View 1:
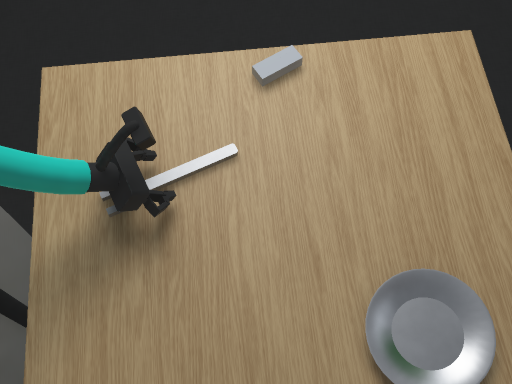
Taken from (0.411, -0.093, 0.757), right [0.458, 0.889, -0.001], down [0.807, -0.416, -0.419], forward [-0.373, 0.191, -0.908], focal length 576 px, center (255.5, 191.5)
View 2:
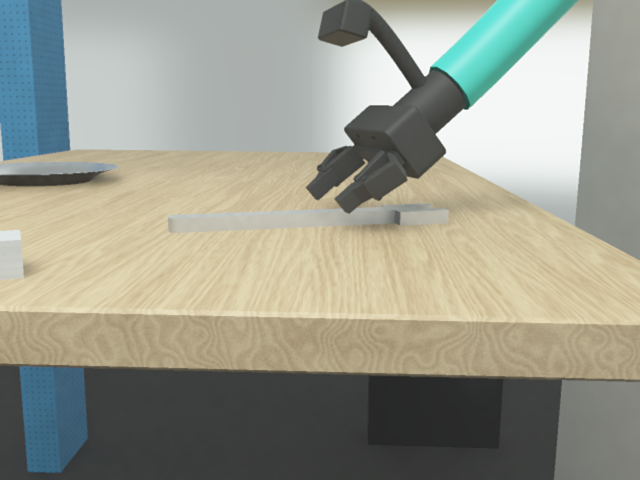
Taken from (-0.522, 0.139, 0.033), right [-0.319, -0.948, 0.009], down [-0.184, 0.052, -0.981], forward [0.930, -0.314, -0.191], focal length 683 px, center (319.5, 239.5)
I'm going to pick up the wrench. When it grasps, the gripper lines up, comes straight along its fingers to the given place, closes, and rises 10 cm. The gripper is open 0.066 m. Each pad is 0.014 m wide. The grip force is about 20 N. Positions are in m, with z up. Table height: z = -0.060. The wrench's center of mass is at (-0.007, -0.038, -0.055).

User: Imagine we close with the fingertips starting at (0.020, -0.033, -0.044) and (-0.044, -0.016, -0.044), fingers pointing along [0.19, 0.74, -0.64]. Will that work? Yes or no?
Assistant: No
